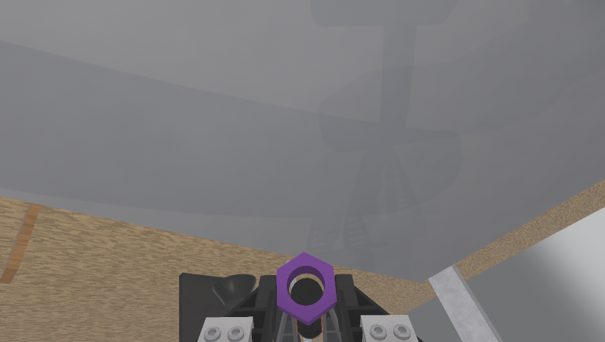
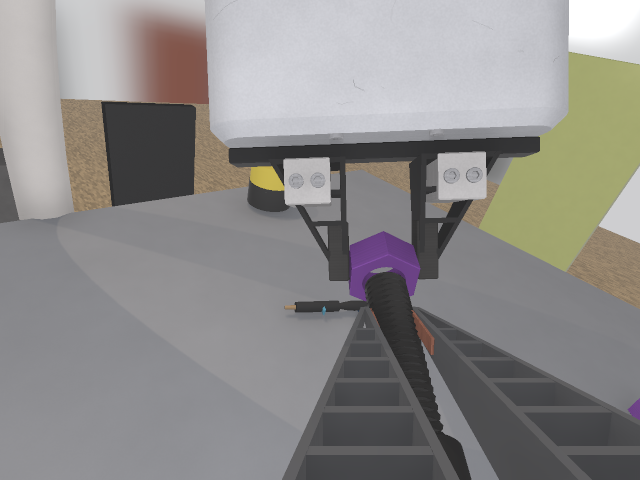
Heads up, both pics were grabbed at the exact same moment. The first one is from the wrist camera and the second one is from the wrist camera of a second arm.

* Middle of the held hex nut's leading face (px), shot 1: (306, 291)
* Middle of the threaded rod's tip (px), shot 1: (306, 294)
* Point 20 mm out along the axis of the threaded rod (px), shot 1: (305, 284)
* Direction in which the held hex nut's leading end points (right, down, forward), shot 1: [0.03, 0.53, 0.85]
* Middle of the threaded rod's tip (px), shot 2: (384, 285)
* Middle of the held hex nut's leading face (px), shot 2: (383, 282)
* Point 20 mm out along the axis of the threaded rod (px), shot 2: (378, 250)
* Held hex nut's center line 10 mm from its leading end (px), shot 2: (380, 264)
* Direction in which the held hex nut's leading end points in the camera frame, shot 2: [0.00, 0.64, -0.77]
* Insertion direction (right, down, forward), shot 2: [0.00, 0.64, -0.77]
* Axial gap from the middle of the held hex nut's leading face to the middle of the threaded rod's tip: 2.1 mm
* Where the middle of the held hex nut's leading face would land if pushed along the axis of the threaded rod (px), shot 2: (384, 286)
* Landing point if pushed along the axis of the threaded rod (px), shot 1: (306, 292)

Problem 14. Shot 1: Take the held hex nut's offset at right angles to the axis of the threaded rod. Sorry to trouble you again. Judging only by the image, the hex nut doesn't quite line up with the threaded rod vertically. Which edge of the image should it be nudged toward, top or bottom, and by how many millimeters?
Bottom, 0.8 mm

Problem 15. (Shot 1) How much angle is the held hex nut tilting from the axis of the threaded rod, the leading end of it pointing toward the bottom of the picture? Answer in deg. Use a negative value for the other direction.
0

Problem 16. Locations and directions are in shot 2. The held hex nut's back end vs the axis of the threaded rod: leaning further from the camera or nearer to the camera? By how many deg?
0°
